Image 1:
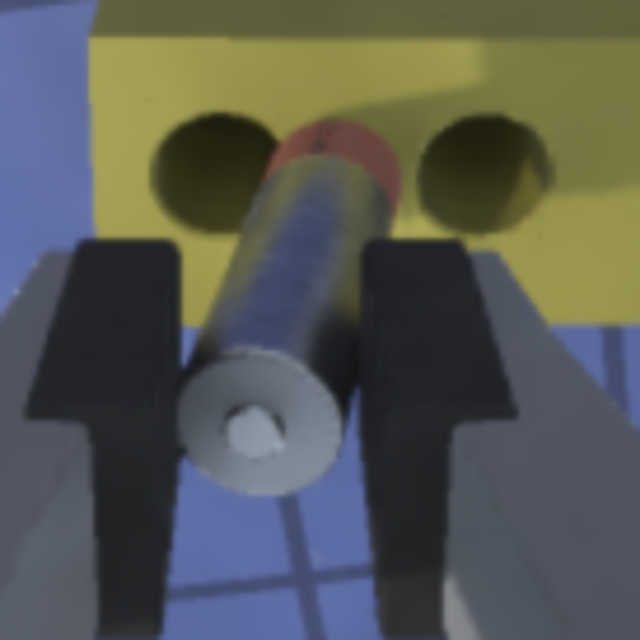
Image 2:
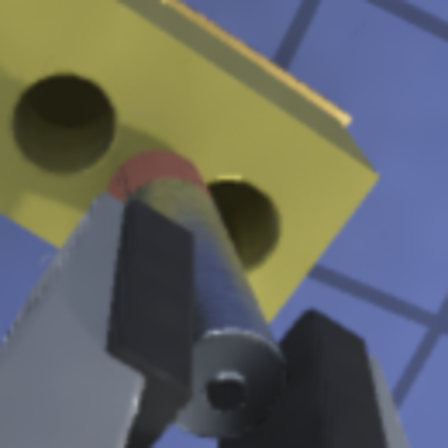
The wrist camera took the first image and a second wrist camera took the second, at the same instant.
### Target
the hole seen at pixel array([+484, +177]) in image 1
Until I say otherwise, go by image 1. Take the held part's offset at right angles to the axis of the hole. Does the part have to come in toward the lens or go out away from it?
out

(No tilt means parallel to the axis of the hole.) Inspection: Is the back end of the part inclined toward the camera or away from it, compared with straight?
The back end is inclined 4° toward the camera.

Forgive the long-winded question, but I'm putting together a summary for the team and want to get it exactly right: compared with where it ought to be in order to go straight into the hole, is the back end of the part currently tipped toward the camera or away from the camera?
Toward

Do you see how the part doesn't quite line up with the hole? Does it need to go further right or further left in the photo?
It needs to go further right.

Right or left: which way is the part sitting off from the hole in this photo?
left

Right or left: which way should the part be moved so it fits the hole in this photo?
right

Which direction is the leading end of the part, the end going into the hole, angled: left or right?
right

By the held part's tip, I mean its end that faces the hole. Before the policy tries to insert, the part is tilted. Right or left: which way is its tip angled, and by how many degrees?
Right, 9 degrees

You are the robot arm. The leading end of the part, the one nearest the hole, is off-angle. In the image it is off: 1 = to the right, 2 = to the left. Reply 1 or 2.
1
